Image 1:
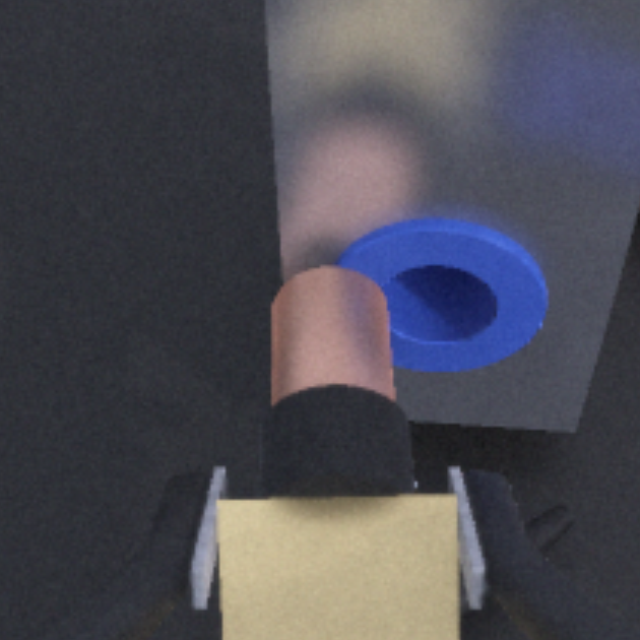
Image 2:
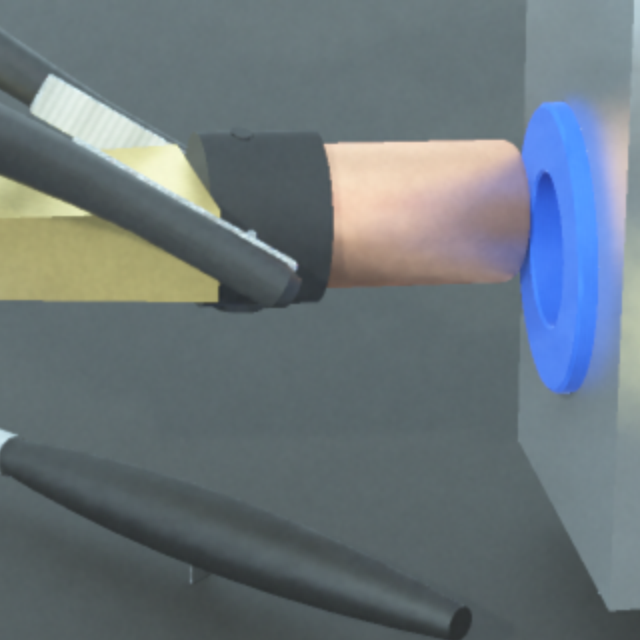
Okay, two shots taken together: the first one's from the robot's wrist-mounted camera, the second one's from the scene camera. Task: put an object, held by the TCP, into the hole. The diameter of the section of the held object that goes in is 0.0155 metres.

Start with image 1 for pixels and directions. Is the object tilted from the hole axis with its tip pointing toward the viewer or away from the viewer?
away

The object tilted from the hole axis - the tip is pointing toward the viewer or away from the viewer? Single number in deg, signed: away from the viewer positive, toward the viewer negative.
4.0

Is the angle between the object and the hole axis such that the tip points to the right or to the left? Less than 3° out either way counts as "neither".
left

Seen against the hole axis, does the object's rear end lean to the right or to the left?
right

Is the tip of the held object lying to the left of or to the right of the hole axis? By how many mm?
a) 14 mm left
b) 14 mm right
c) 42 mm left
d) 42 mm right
a

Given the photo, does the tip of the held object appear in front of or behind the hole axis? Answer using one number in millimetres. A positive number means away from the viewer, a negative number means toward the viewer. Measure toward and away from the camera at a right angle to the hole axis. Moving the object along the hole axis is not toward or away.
0
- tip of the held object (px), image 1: [330, 306]
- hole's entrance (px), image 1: [436, 306]
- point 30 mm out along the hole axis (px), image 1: [429, 495]
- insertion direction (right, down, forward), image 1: [0.10, -0.85, 0.52]
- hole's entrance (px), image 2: [545, 249]
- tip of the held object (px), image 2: [508, 211]
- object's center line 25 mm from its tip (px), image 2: [286, 217]
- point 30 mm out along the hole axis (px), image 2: [258, 267]
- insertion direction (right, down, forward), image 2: [1.00, -0.07, 0.04]
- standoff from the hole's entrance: 1 mm
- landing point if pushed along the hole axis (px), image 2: [517, 210]
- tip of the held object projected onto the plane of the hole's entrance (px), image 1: [330, 300]
